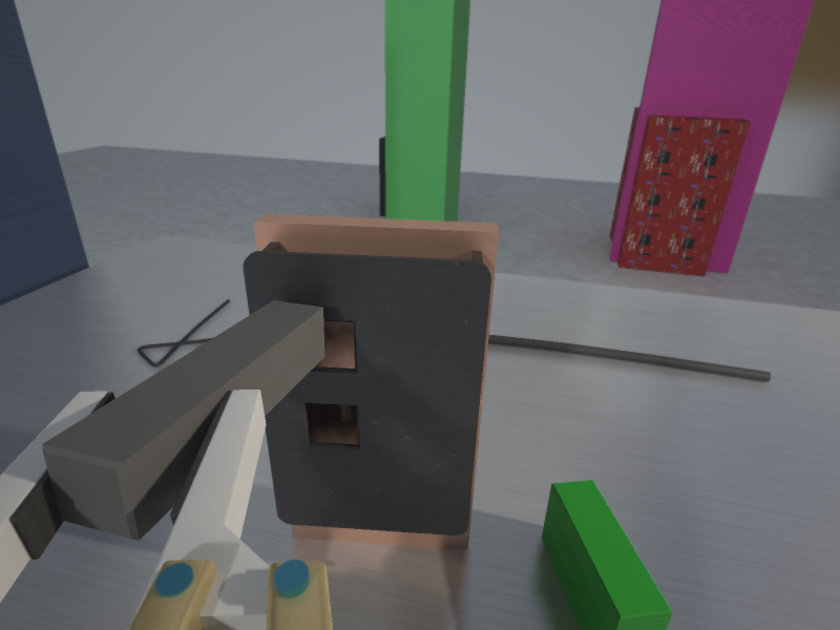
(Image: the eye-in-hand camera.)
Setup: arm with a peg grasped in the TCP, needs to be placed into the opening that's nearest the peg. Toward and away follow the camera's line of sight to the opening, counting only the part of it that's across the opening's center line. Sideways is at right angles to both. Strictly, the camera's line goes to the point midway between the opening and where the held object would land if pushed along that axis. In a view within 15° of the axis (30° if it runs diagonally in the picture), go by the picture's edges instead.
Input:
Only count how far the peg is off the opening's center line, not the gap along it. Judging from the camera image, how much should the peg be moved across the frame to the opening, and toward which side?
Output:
9.5 mm toward the right

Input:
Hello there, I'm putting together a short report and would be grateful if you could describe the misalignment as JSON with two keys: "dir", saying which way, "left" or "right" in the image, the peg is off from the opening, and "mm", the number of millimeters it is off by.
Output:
{"dir": "left", "mm": 9.5}

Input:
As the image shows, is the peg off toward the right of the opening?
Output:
No

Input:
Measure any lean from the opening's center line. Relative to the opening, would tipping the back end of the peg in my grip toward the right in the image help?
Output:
Yes

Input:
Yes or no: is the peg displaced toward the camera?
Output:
Yes

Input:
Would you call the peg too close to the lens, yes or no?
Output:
Yes
